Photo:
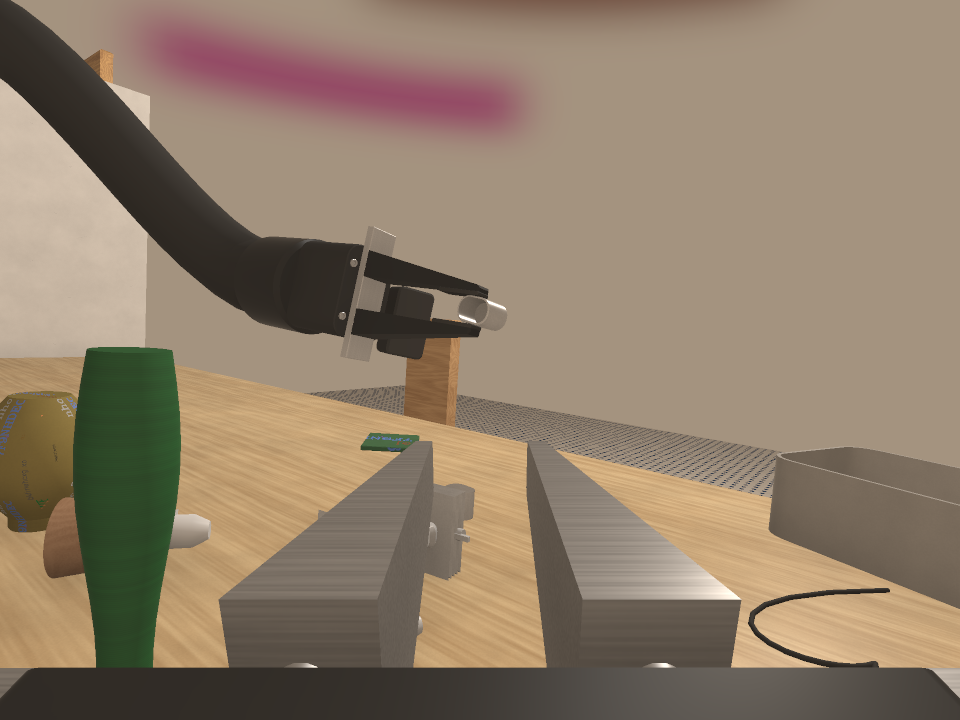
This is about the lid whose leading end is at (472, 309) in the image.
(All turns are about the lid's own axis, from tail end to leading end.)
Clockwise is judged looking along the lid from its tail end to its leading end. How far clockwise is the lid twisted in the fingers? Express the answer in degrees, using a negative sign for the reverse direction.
-4
